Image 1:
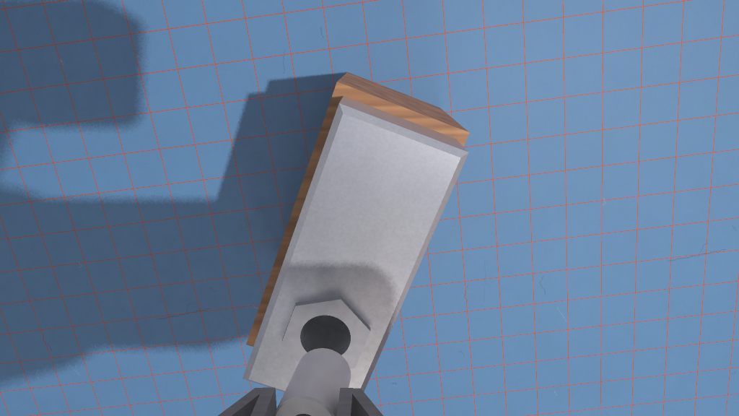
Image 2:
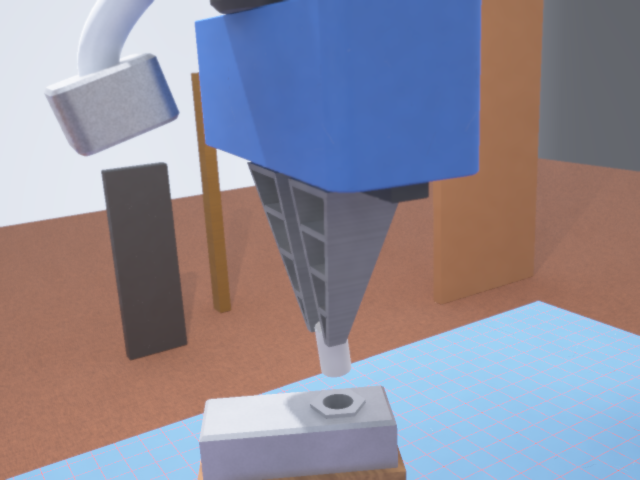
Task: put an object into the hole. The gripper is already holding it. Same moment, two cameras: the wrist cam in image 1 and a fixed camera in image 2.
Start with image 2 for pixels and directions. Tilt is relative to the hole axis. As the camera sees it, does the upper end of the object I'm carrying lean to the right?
No

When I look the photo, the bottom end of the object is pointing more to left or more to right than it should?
right

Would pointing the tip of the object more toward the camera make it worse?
No

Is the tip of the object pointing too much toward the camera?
No

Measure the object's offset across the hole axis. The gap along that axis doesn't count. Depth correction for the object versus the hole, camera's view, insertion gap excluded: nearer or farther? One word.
nearer

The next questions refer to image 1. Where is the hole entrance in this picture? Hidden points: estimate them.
(325,337)

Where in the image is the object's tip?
(323,373)

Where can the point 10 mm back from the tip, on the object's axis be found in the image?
(315,396)

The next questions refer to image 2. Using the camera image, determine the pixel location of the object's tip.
(336,368)

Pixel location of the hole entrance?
(337,401)

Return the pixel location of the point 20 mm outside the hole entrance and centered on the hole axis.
(335,359)

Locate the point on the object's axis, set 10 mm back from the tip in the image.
(333,348)

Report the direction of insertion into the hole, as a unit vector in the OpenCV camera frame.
[0.05, 0.96, 0.27]

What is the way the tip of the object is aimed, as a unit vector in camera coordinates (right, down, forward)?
[0.13, 0.91, 0.39]

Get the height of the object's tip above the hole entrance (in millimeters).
15.1

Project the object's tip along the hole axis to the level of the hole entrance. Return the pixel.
(337,400)

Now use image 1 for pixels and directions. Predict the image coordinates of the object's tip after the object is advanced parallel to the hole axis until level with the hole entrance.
(328,339)
